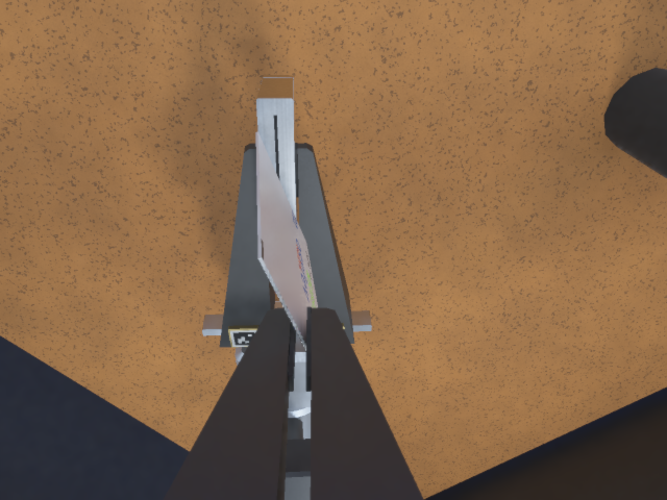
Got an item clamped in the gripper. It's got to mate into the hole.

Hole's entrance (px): (278, 180)
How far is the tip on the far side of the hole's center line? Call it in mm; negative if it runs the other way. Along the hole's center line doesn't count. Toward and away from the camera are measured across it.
2.8
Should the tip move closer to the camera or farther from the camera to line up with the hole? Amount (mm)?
Closer, 2.8 mm
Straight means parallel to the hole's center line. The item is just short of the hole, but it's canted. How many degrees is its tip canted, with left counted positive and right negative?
+4.5°
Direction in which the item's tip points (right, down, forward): [-0.13, -0.55, 0.82]
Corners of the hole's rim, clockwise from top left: (273, 117), (277, 117), (282, 235), (279, 235)
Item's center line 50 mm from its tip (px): (291, 259)
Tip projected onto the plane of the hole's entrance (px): (283, 187)
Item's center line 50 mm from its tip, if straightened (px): (279, 257)
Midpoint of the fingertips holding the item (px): (301, 314)
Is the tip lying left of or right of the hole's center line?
Right
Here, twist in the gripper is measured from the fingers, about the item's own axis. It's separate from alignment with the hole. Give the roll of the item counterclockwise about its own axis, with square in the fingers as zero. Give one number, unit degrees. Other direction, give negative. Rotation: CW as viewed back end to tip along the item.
19.4
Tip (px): (283, 191)
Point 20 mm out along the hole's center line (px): (276, 202)
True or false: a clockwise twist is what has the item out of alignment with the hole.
False
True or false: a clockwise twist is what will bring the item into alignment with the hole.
True
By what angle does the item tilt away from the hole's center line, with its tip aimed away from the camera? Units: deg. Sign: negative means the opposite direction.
-0.9
